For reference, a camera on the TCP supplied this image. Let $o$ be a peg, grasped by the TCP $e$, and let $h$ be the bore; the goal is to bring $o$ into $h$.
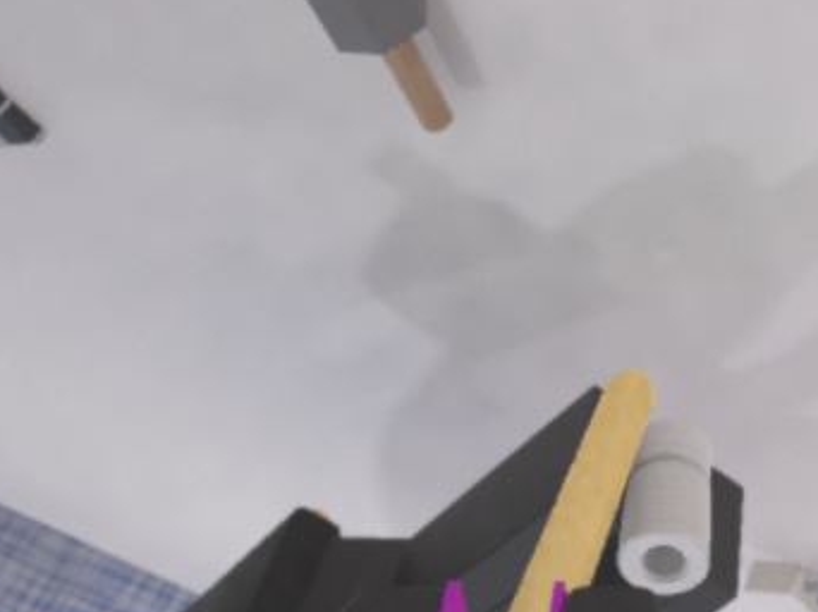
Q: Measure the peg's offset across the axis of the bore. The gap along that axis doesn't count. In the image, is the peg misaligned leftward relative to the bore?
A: Yes
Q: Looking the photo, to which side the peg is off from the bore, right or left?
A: Left
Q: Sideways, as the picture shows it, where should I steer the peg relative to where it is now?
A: Further right
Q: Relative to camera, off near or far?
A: Near
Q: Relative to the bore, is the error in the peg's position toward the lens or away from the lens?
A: Toward the lens
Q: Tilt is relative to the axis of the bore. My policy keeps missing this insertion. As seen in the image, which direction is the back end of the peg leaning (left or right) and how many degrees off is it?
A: Left, 8 degrees
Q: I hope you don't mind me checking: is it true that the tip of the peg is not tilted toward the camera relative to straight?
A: Yes
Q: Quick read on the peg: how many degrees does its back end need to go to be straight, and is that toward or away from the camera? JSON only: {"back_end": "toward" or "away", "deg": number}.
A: {"back_end": "away", "deg": 3}
